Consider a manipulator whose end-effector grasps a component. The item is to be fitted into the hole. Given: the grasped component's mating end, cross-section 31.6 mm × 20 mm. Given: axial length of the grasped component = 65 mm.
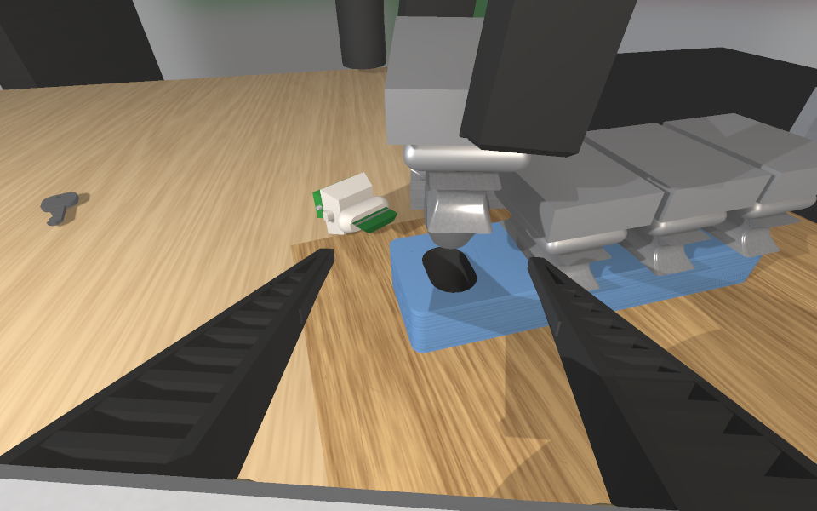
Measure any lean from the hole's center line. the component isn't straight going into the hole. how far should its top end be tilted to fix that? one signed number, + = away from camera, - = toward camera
+7°
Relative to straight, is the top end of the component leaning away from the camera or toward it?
It leans 7 degrees toward the camera.
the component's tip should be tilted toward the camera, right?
yes
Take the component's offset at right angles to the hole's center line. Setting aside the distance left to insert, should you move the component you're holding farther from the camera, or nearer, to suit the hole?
Farther
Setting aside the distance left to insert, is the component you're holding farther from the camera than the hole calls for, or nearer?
Nearer
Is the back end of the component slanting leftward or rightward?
It slants rightward.
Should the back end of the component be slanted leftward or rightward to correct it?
It should be slanted leftward.
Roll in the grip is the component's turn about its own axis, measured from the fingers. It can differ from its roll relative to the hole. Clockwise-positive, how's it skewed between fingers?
+16°
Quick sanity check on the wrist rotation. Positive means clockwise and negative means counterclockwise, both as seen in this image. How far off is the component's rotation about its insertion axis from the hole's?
15°
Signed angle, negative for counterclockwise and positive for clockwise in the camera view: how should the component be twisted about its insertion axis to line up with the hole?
-15°
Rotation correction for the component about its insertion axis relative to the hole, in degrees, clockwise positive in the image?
-15
